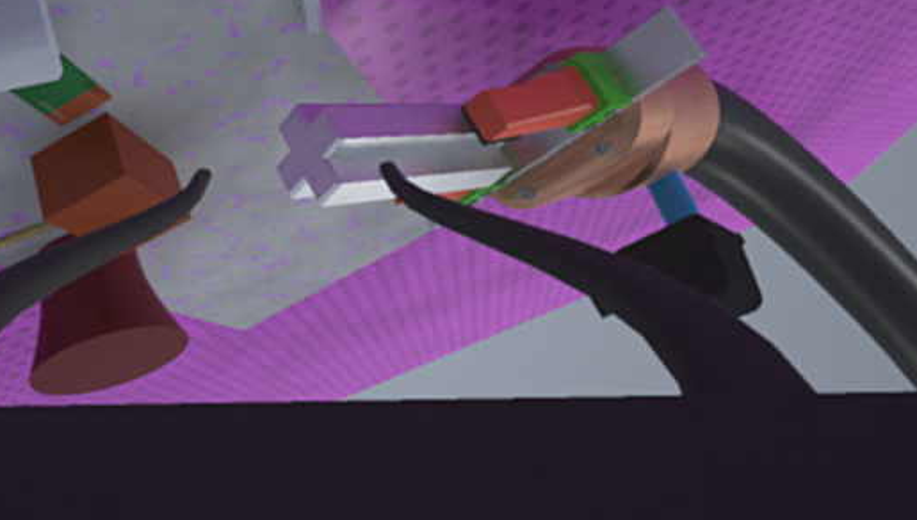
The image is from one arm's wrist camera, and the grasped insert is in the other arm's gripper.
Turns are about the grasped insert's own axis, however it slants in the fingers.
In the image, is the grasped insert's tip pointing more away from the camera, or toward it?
toward
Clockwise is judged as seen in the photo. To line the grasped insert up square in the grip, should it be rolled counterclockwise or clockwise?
clockwise
